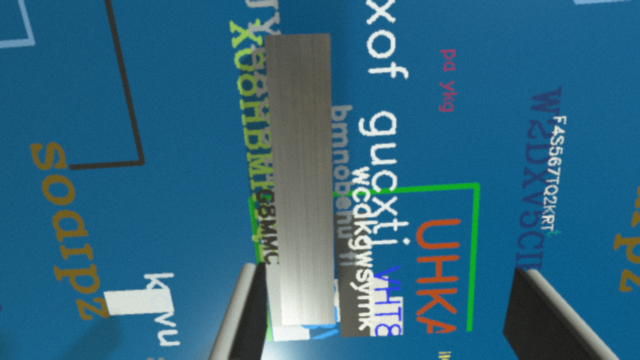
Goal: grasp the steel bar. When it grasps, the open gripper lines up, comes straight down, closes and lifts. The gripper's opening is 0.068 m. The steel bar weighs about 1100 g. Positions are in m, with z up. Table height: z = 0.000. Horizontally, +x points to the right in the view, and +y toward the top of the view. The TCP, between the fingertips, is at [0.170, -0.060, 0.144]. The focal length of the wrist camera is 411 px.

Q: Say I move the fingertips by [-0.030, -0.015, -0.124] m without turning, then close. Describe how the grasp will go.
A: It's held firmly, and lifts cleanly.

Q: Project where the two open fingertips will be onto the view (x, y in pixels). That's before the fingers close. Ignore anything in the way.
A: [244, 192] and [361, 194]

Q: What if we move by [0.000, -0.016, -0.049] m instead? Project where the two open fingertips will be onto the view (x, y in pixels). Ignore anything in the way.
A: [284, 258] and [451, 262]

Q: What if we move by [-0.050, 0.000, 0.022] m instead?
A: [41, 348] and [331, 354]

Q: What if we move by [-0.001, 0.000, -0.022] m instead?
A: [272, 257] and [477, 261]

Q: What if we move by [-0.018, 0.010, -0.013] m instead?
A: [212, 243] and [435, 248]

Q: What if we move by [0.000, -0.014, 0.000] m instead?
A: [267, 335] and [499, 341]

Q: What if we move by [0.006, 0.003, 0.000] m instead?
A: [287, 286] and [530, 291]

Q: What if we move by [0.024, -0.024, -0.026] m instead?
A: [346, 310] and [535, 315]

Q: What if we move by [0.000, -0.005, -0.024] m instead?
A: [277, 268] and [476, 272]
